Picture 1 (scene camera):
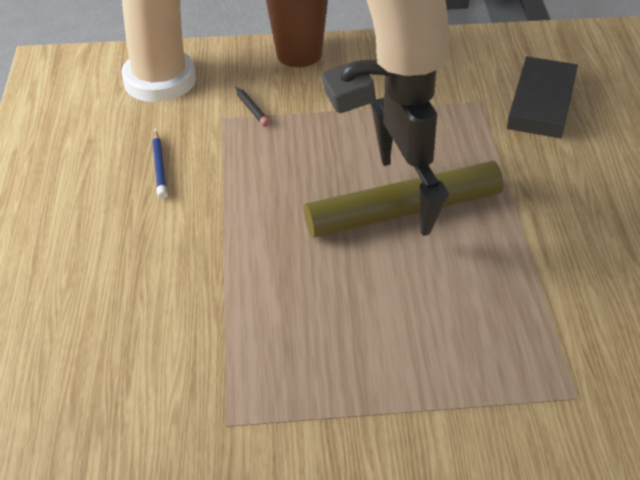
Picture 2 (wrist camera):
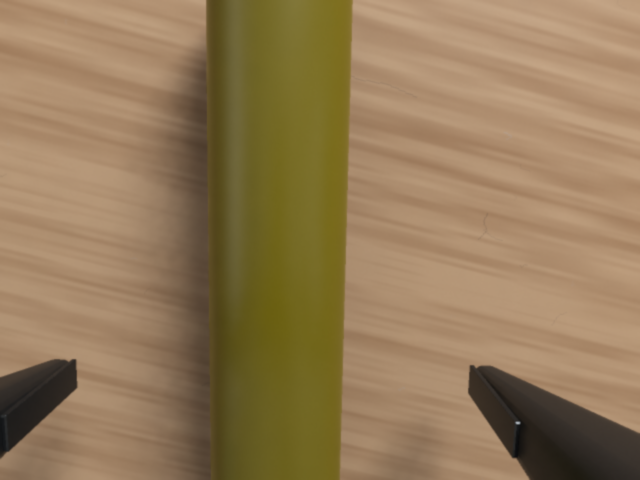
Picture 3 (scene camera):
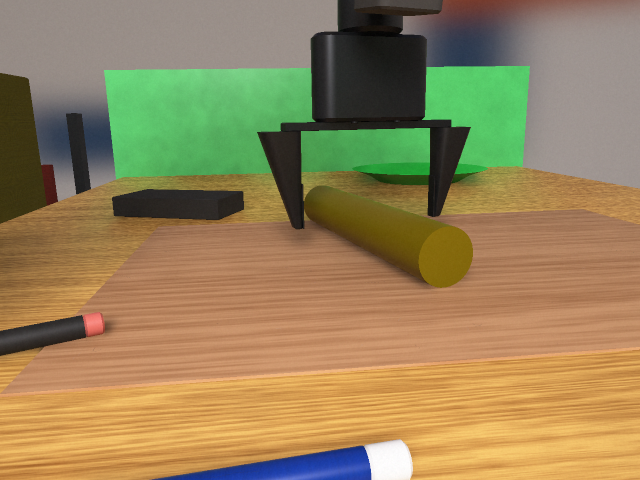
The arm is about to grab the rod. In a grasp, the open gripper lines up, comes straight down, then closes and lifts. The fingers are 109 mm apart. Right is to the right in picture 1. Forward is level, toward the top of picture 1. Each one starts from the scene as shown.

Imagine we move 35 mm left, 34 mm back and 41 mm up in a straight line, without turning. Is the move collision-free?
Yes.

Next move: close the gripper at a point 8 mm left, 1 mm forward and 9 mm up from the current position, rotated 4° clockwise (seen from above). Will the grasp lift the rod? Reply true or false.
false

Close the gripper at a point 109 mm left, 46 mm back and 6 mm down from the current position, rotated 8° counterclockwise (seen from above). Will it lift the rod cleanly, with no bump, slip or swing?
No

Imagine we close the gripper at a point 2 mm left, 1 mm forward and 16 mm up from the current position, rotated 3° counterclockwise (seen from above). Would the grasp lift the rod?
No

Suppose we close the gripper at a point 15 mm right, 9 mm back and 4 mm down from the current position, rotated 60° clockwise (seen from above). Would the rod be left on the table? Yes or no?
Yes

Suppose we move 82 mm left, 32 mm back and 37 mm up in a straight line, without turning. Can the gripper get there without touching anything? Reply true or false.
true
